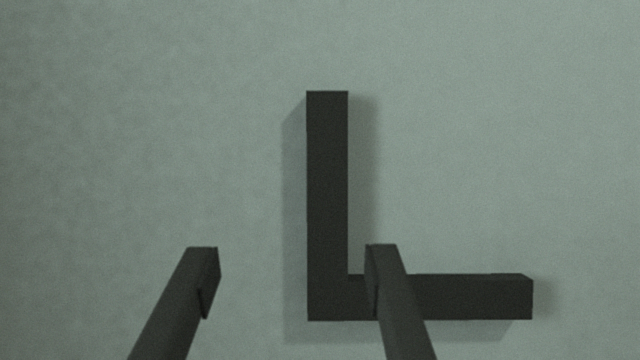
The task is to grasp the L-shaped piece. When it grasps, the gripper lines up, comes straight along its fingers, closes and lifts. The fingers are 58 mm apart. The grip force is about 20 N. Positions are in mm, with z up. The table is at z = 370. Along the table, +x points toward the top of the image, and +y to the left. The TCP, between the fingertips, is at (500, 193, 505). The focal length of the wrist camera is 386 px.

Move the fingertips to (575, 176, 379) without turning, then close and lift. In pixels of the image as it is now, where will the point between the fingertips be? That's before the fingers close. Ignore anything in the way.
(326, 108)

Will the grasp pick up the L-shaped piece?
Yes.

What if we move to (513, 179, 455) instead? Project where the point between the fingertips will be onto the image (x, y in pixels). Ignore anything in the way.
(324, 209)

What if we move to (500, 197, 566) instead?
(261, 329)
